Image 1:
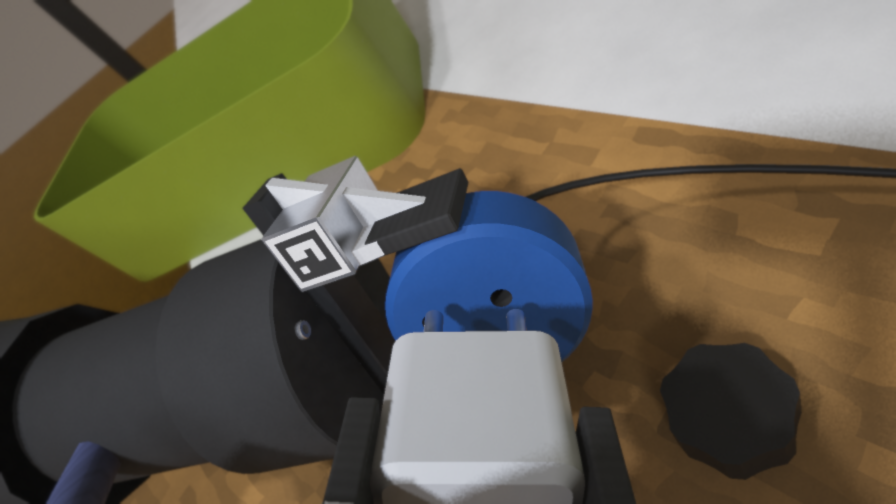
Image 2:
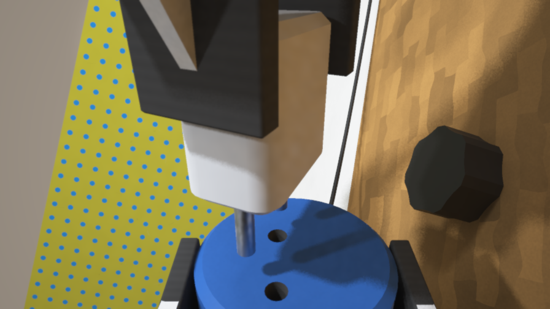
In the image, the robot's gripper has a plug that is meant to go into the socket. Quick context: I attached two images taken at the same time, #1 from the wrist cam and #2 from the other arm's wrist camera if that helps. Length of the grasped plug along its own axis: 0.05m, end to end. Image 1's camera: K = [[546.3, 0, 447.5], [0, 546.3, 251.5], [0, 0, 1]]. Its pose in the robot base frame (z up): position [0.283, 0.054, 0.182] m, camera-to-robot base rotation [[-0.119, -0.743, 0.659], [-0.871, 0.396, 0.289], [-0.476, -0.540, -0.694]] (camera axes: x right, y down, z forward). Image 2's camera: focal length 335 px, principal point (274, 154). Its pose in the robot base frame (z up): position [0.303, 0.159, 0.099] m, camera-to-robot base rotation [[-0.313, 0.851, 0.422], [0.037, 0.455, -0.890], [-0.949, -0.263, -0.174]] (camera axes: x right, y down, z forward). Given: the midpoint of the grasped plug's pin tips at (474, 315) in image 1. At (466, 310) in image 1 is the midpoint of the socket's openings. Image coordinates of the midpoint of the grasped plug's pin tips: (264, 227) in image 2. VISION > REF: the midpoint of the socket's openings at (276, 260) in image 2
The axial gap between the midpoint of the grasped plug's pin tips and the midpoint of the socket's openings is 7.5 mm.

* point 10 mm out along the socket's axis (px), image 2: (276, 229)

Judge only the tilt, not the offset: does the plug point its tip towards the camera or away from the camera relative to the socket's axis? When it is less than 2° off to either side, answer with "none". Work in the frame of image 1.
none

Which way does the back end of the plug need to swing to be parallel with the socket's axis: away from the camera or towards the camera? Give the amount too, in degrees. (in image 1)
0°
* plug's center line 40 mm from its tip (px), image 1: (476, 461)
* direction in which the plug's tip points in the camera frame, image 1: [0.03, -0.53, 0.85]

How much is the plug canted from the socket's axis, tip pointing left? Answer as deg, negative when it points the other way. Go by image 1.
0

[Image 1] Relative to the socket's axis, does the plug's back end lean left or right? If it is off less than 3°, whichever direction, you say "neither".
neither

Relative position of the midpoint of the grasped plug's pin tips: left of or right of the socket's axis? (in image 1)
right
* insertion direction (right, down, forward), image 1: [0.04, -0.53, 0.85]

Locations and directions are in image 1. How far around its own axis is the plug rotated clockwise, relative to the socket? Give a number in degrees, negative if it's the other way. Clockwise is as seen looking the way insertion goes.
+23

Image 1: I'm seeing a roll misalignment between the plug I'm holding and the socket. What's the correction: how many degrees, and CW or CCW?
23° CCW
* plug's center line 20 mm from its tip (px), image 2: (262, 158)
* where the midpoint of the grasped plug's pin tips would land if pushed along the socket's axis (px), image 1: (474, 296)
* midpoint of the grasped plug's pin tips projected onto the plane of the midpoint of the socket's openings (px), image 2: (265, 250)

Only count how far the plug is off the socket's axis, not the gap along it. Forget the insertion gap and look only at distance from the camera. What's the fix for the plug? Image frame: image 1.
Move it away from the camera.
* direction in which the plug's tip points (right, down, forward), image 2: [0.00, 0.89, 0.45]

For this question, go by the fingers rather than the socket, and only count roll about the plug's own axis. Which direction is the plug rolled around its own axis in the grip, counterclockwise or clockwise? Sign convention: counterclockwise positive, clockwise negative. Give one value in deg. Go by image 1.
+3
